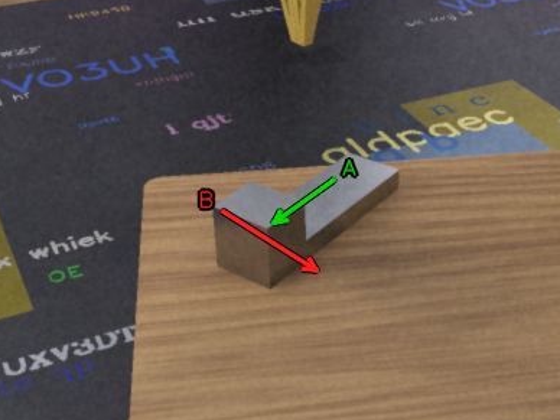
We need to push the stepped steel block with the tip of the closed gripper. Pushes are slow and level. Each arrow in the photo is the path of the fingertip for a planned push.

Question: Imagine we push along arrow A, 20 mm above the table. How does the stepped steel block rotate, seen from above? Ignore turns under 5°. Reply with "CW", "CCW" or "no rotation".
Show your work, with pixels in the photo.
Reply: The push goes from (333, 180) to (274, 222).
In the photo, it goes mostly left.
The center of mass is at (297, 217). Projected to the push's height, it's at (297, 205).
The push's line passes through the center of mass.
Pushing left, through the center of mass, slides it with almost no turn.
Answer: no rotation
